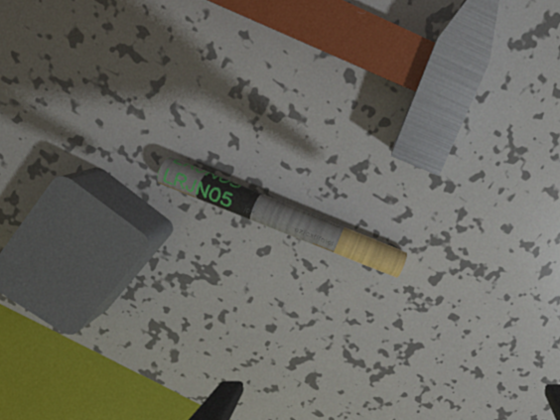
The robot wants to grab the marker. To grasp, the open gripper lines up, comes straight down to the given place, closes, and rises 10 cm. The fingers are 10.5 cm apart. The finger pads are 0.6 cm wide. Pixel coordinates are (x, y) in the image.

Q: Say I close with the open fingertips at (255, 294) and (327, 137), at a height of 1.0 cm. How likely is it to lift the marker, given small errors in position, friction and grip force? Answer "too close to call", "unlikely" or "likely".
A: too close to call
